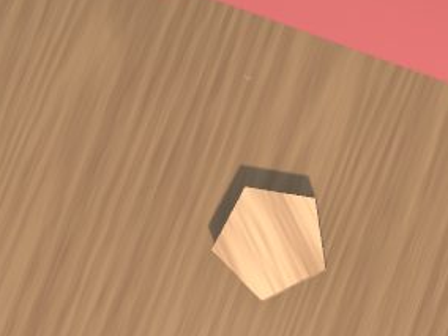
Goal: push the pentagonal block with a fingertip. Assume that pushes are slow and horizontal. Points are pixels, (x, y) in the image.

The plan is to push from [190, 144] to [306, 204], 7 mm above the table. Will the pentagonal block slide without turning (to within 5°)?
No.
